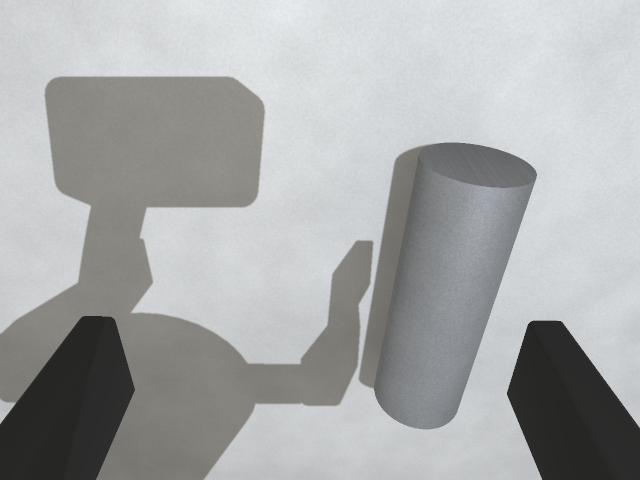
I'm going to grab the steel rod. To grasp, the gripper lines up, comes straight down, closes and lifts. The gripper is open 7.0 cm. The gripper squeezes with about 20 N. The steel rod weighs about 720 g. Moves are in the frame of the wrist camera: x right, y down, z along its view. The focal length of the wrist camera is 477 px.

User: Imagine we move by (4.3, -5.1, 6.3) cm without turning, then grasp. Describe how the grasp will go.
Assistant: It swings in the fingers, since they grip too far from its center of mass.

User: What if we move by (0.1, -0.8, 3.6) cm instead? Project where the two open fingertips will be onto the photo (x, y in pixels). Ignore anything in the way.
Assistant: (186, 290) and (462, 292)

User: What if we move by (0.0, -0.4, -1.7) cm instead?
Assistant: (78, 357) and (565, 362)

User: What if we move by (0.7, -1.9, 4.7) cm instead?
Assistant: (220, 247) and (471, 249)
